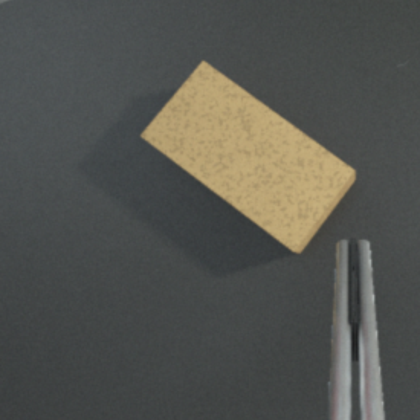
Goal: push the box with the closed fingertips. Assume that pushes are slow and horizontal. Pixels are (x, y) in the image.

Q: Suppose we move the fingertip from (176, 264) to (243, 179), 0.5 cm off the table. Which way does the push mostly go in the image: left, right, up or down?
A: up

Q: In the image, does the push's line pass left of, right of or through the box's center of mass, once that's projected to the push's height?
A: Through it

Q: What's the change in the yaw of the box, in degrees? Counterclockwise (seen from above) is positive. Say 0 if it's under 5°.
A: 0
